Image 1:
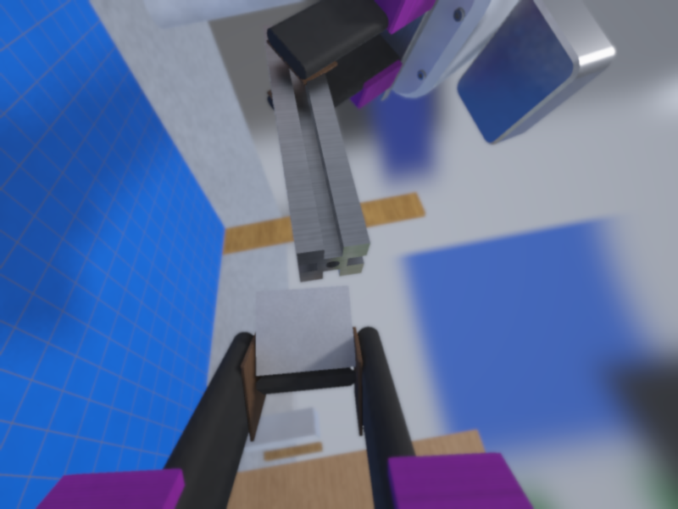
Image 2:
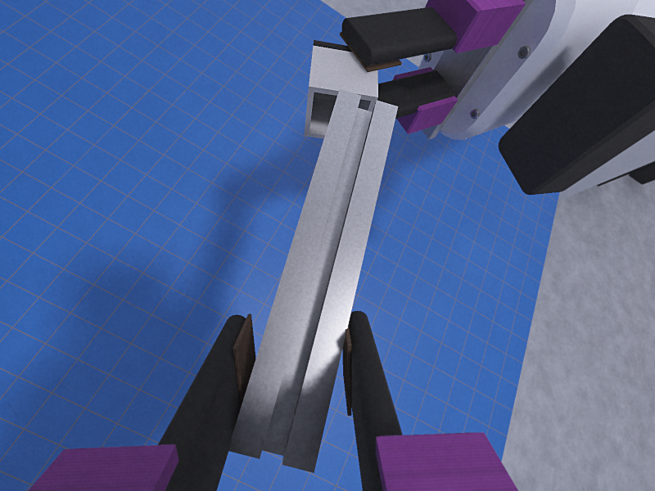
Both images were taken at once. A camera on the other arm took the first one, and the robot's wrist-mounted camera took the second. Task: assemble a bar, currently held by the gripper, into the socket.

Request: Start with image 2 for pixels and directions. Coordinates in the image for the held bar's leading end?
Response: [362, 118]

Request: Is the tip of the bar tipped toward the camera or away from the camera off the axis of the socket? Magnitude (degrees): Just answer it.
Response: Toward, 3.7°

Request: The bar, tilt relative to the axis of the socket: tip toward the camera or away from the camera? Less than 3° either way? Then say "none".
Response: Toward

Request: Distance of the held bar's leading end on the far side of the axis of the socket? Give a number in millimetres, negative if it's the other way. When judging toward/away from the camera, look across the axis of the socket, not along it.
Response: -7

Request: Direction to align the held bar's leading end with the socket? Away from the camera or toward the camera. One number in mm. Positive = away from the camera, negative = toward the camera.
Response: 7

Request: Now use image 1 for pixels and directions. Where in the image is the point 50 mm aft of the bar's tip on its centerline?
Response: [307, 140]

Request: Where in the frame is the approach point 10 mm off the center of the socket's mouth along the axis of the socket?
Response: [302, 264]

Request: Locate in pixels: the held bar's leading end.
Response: [332, 264]

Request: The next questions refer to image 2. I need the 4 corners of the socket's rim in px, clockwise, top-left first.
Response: [314, 92], [371, 100], [358, 140], [309, 133]

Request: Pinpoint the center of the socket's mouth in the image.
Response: [338, 118]

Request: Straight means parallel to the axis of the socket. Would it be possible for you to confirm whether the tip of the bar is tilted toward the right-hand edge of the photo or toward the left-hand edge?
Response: It is tilted toward the right-hand edge.

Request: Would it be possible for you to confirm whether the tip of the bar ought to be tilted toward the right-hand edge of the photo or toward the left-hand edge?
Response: It ought to be tilted toward the left-hand edge.

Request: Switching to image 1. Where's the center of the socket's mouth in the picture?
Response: [304, 295]

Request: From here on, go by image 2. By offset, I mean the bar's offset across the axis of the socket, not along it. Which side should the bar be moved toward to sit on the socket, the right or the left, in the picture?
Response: left

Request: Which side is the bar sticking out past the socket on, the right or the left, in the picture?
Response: right

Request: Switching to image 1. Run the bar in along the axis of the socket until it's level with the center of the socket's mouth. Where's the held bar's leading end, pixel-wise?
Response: [334, 289]

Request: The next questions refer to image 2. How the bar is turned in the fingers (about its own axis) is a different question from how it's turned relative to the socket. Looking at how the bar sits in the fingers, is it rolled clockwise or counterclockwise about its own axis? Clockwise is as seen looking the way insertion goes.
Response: Clockwise

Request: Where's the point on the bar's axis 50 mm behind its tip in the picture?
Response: [327, 247]

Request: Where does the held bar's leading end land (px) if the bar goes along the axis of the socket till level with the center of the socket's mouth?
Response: [362, 103]

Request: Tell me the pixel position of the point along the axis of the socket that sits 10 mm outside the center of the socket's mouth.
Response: [336, 138]
